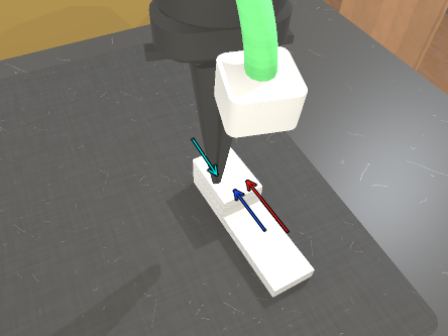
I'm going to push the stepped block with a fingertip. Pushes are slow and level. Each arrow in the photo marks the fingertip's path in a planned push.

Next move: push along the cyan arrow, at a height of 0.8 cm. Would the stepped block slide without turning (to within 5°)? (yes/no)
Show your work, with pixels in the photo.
The push goes from (192, 139) to (216, 174).
In the photo, it goes mostly down.
The center of mass is at (238, 203).
The push's line passes through the center of mass.
Pushing down, through the center of mass, slides it with almost no turn.
Answer: yes
